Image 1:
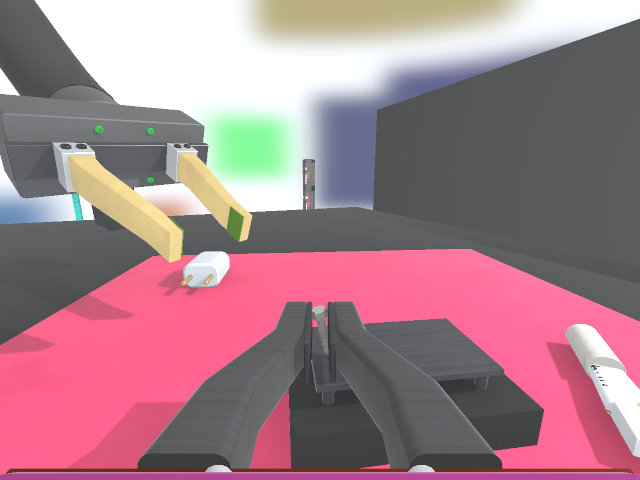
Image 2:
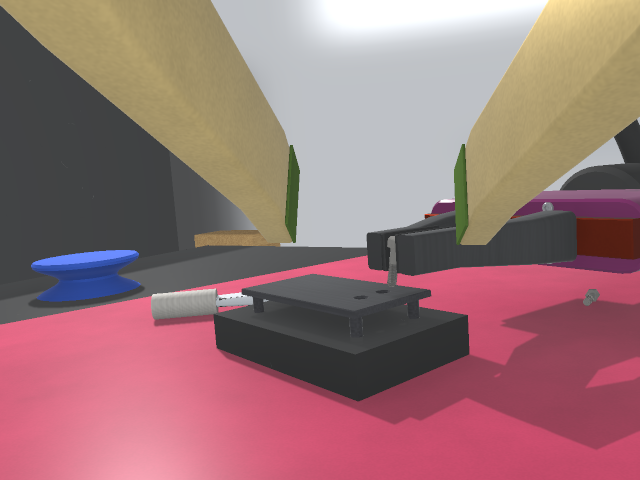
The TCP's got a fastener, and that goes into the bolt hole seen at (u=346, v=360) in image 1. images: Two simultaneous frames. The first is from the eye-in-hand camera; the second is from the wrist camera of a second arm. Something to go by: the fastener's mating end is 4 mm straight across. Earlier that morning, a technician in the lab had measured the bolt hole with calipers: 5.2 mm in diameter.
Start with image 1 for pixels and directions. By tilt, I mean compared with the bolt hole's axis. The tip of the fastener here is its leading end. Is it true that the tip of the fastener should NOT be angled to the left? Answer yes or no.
no

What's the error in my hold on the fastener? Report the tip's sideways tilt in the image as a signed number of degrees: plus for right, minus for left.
12.6°

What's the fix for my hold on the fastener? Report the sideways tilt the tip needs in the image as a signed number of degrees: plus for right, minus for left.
-12.6°

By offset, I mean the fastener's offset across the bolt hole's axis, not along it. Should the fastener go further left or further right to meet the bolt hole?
right

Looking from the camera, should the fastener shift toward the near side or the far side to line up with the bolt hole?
Near side

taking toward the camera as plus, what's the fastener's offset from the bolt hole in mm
-0.8 mm
